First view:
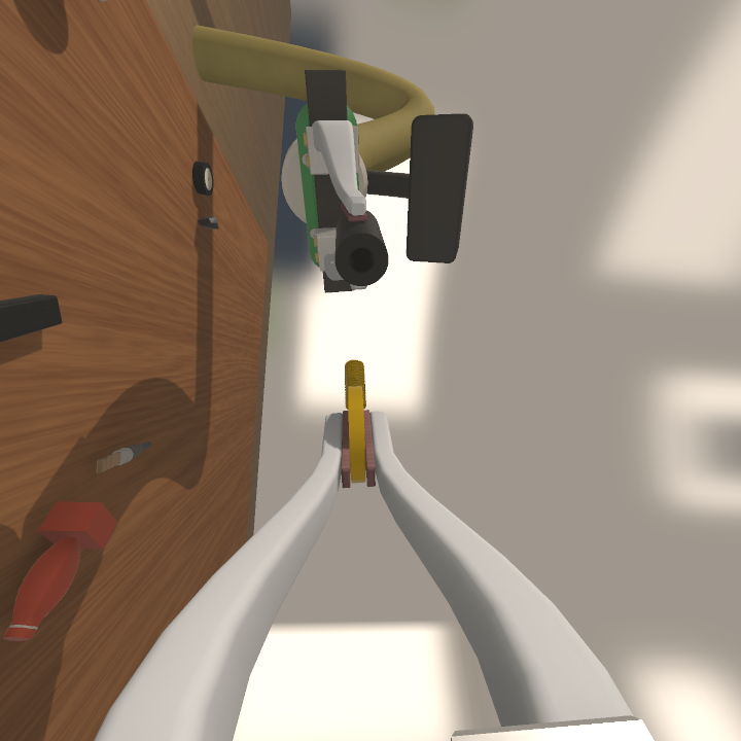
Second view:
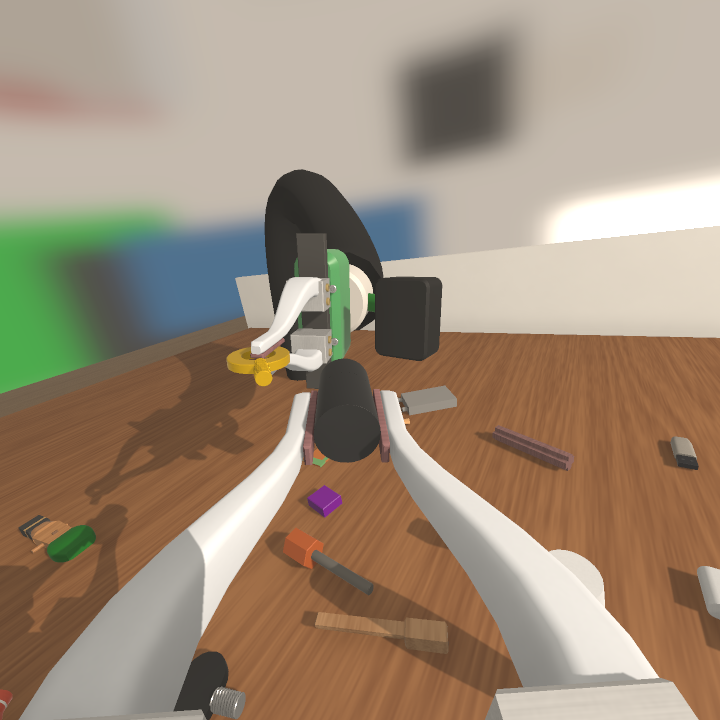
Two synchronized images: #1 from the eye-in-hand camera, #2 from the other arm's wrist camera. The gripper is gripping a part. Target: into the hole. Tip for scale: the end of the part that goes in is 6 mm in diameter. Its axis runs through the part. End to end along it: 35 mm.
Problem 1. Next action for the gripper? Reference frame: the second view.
Swing the part's tail end 15° right and 5° closer to the camera, pivoting on its tip. Move the part 25.5 mm right and 10.7 mm closer to the camera. Then push it straight in.
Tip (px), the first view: [354, 365]
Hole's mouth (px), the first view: [361, 260]
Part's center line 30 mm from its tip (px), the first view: [357, 459]
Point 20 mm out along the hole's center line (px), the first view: [365, 290]
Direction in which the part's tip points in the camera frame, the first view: [-0.06, -0.80, 0.60]
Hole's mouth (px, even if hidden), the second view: [344, 381]
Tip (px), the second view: [263, 378]
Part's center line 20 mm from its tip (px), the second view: [259, 360]
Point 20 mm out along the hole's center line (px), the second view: [342, 359]
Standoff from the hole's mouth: 12.4 mm
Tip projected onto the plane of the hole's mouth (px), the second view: [255, 394]
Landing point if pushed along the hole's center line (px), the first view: [353, 343]
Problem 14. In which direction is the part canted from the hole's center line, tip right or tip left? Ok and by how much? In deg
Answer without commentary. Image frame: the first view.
Right, 1°
